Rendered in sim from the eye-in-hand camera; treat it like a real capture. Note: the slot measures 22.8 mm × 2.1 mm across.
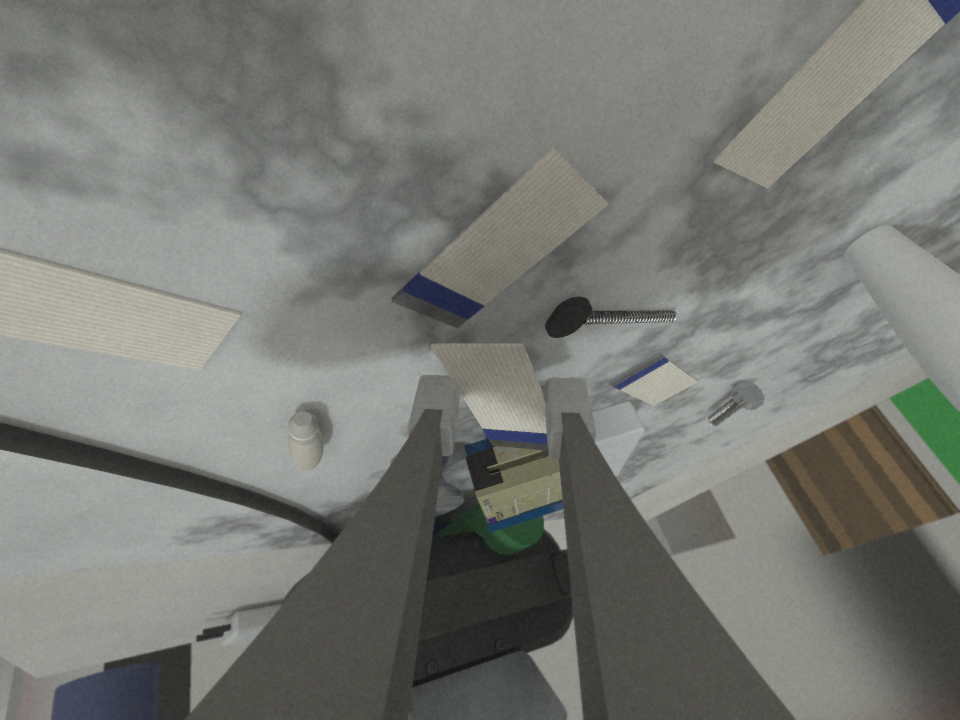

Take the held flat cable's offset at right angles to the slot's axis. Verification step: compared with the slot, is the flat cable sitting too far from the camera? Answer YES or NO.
NO

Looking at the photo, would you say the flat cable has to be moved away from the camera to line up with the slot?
Yes

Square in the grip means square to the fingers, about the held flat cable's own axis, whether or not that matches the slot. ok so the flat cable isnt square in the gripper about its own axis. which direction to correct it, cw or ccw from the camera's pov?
ccw

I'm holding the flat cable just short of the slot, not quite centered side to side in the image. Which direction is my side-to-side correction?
Leftward.

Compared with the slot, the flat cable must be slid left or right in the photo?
Left

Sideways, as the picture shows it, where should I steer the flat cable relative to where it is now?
Further left

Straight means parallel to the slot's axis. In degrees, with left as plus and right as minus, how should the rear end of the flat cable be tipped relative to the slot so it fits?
-12°

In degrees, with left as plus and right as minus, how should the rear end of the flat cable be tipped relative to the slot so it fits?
-12°

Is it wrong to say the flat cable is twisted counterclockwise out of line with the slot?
Yes

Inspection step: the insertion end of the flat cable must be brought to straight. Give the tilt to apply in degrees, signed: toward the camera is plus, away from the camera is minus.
-9°

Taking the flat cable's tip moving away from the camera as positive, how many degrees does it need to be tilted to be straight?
9°
